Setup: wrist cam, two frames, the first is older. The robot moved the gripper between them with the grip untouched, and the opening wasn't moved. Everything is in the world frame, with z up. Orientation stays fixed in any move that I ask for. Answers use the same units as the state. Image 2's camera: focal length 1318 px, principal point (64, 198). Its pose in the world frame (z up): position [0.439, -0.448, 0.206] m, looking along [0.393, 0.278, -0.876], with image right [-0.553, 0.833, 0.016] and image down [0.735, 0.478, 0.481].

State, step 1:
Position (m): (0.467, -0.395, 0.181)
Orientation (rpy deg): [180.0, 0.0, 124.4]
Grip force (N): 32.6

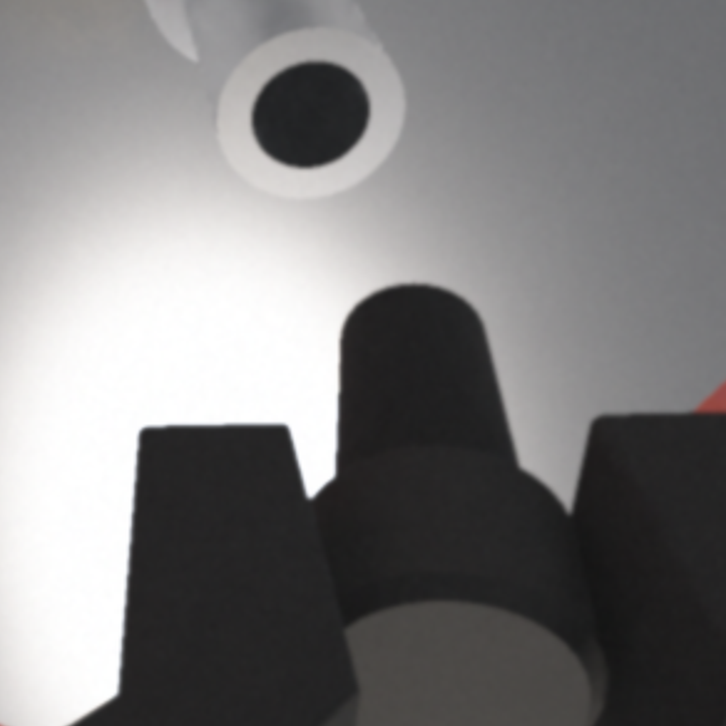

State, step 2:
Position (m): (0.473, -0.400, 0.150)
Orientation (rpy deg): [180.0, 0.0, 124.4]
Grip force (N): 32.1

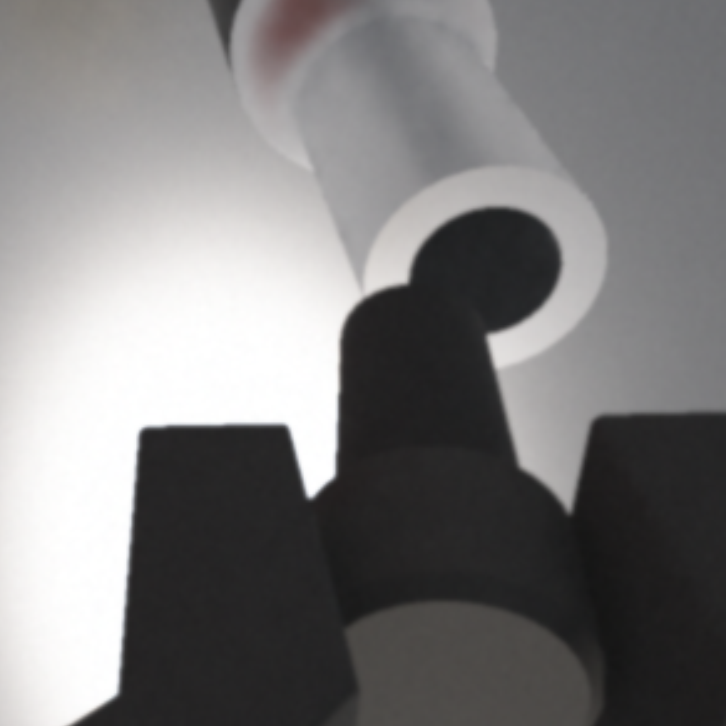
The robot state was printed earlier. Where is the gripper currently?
(0.473, -0.400, 0.150)
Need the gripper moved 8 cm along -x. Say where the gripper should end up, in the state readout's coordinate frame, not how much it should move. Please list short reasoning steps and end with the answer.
Now at (0.473, -0.400, 0.150)
Move by (-0.080, 0.000, 0.000)
x: 0.473 - 0.080 = 0.393
y: -0.400 + 0.000 = -0.400
z: 0.150 + 0.000 = 0.150
So: (0.393, -0.400, 0.150)
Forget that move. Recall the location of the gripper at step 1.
(0.467, -0.395, 0.181)
